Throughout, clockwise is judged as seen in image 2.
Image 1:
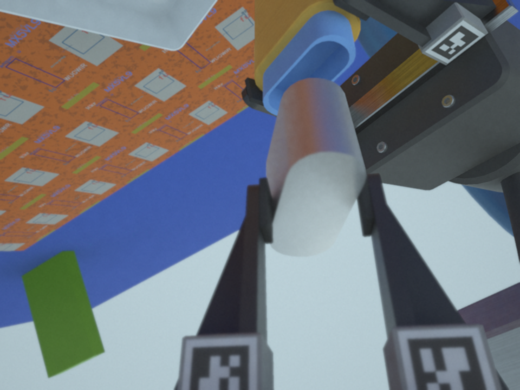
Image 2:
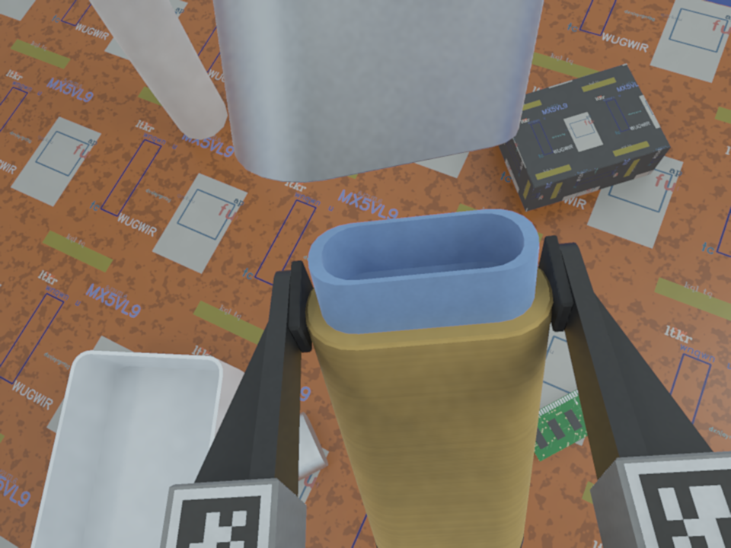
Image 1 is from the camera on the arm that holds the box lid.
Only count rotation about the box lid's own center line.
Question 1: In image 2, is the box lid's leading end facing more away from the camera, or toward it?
away
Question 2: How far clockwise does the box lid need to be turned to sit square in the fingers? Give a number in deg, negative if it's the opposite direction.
-18
